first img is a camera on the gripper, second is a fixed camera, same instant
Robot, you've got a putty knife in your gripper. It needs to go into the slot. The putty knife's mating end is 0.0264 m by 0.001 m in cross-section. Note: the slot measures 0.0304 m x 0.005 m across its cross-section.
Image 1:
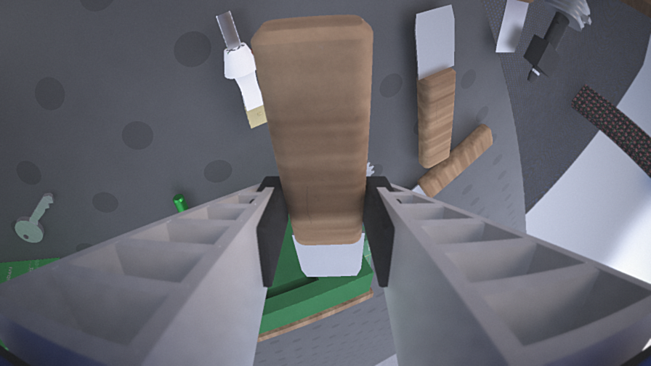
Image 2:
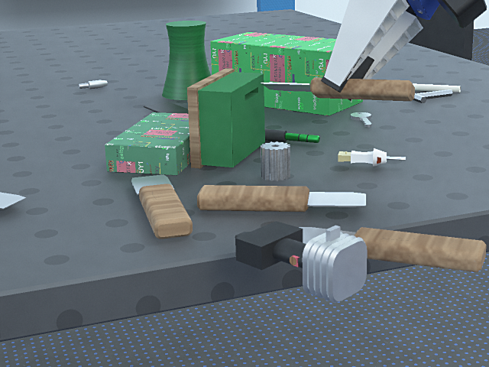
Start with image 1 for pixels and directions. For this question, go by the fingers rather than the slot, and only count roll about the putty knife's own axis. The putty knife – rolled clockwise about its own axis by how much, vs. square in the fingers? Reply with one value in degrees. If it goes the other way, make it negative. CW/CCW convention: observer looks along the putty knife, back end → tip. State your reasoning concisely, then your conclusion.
Across its tip, its midline runs from [308, 276] to [355, 275]
Square in the fingers, that would run from [308, 276] to [355, 275]
So it's rolled about 0°
Final answer: 0
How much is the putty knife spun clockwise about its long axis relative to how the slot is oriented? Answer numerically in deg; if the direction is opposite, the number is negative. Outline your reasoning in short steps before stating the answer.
Across its tip, its midline runs from [308, 276] to [355, 275]
Matched to the slot, that would run from [310, 284] to [353, 266]
So it's rolled about 24° clockwise
Final answer: +24
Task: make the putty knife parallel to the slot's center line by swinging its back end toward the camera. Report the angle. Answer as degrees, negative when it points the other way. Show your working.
Tip at [331, 275]
50 mm back along its center line: [326, 213]
If it were straight, that would be at [331, 210]
The difference has a component of 2.2 px toward the camera
At about 2.39 px/mm, that's 2.2 / 2.39 = 0.9 mm
Its back end leans asin(0.9 / 50) = 1° that way, so its tip points away from the camera
Final answer: -1
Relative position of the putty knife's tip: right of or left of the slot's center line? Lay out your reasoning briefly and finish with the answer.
Tip at [331, 275], slot at [290, 286]
Gap along the axis ≈ 18.3 mm
Pushed straight in, it lands at [331, 290]
Its miss has a component of 39.9 px right
Scale that way ≈ 1.9 px/mm
Offset = 39.9 / 1.9 = 21.0 mm
Final answer: Right
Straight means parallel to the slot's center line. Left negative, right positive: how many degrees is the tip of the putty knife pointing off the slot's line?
2°
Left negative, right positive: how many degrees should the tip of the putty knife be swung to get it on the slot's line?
-2°
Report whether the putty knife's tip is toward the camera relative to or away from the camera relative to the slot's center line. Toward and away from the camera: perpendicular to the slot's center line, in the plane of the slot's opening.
Toward
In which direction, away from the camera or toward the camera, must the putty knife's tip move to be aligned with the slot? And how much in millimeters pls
6.1 mm away
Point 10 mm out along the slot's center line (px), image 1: [288, 278]
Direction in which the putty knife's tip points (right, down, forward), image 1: [0.05, 0.67, 0.74]
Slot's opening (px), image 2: [251, 93]
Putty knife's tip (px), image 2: [265, 86]
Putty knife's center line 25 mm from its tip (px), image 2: [296, 87]
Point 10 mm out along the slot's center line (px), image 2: [263, 94]
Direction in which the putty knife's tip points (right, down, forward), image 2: [-0.95, -0.07, 0.31]
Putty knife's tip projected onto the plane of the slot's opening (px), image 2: [242, 85]
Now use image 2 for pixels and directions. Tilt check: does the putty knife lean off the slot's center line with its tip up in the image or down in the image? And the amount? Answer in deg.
1° down
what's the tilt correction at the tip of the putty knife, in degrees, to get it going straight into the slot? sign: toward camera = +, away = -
-2°
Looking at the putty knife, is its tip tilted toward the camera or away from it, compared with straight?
toward
